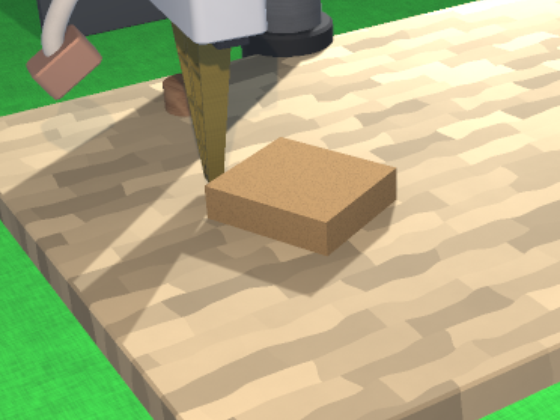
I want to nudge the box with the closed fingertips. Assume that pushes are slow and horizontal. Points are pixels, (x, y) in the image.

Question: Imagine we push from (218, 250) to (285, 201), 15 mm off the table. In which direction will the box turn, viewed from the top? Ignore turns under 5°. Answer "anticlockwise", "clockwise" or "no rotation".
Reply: no rotation
